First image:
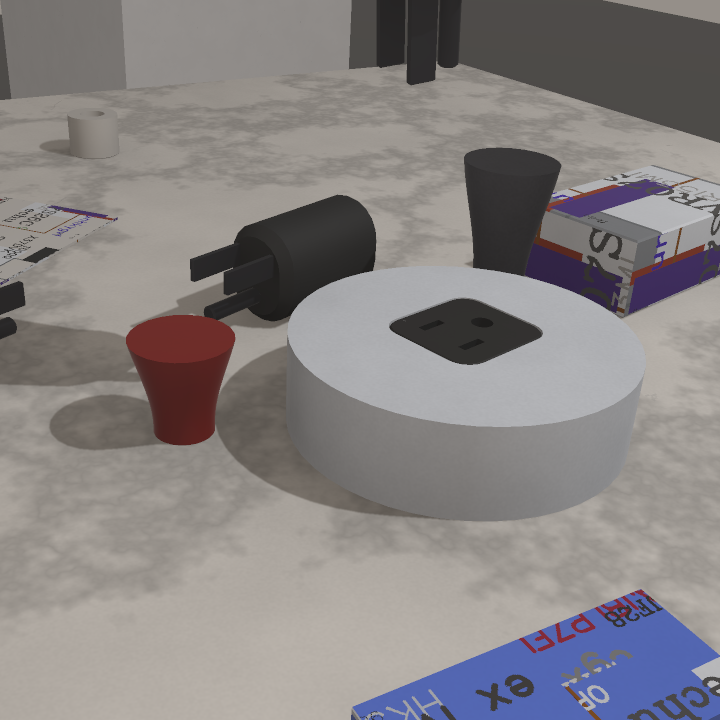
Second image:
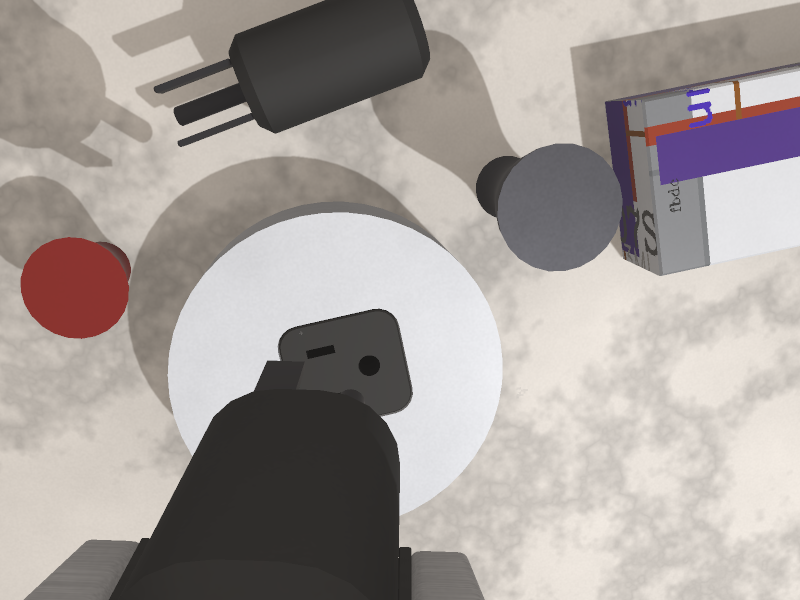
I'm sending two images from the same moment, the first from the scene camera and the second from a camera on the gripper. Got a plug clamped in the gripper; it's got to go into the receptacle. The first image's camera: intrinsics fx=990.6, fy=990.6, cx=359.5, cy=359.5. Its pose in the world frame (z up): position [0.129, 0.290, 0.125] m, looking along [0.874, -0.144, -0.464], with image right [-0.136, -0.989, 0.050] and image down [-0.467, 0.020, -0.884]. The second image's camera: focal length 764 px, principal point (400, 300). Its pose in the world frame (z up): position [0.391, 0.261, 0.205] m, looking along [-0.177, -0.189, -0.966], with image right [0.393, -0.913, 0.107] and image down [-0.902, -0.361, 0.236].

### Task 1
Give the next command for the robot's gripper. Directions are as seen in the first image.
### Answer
Tilt the plug's back end 2° right and 8° away from the camera, pivoting on its leading end. Twist it 13° counterclockwise, as seen from its back end. Shift the plug 14.7 mm right and 7.7 mm toward the camera. Then slide it straight in.
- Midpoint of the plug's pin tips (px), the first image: (425, 69)
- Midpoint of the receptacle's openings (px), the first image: (465, 328)
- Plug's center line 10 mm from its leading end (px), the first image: (426, 23)
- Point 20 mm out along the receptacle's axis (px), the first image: (474, 250)
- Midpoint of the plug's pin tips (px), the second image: (316, 399)
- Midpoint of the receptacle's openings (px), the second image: (346, 370)
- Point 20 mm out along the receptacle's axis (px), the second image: (349, 399)
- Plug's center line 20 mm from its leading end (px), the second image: (301, 459)
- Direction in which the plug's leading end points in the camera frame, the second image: [0.01, -0.32, 0.95]
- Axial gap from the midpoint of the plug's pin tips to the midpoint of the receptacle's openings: 58.0 mm
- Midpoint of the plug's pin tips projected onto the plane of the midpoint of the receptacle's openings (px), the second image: (316, 313)
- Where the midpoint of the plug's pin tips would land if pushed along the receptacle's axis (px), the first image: (406, 310)
